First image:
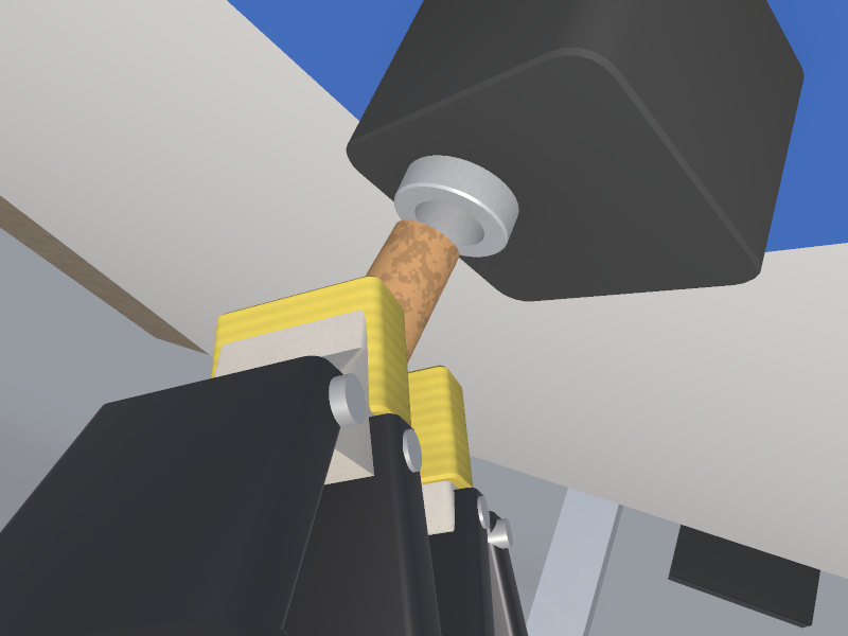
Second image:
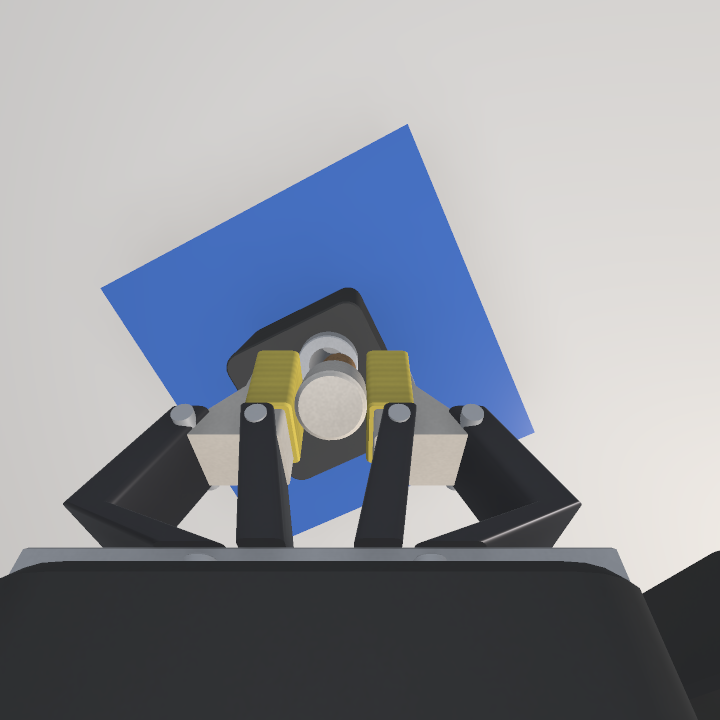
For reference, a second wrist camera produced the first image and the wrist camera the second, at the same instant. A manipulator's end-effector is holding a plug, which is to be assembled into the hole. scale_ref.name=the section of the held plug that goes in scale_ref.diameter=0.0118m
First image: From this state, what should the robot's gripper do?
Tilt the plug's tail end 4.0° right and 3.0° closer to the camera, pivoting on its tip. Shift the plug 2.1 mm right and 3.1 mm farther from the camera. Then slide it straight in.
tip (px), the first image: (427, 241)
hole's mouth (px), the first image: (449, 224)
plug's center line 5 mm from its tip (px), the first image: (412, 268)
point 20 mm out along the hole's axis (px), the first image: (402, 331)
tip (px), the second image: (338, 370)
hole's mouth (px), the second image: (327, 365)
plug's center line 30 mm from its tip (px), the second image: (332, 398)
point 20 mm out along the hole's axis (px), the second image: (323, 386)
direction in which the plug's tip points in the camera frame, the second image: [0.00, -0.20, 0.98]
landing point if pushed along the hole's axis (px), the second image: (339, 364)
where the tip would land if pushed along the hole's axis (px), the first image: (441, 210)
